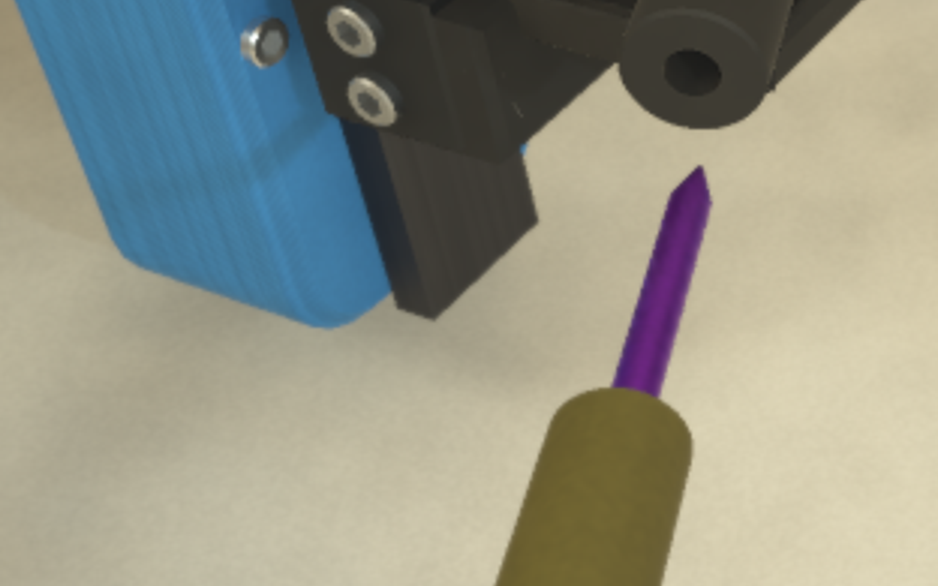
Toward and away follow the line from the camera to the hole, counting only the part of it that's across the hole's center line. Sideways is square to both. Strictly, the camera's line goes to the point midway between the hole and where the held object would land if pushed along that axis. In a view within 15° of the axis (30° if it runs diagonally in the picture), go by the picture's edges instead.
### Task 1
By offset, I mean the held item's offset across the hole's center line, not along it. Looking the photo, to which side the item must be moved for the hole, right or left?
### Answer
Left
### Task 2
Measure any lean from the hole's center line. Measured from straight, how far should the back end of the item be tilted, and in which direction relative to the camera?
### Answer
7°, away from the camera
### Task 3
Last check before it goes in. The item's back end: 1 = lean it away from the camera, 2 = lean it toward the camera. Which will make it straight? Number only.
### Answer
1
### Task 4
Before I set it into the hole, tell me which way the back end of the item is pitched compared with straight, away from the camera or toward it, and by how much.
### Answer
Toward the camera by 7°
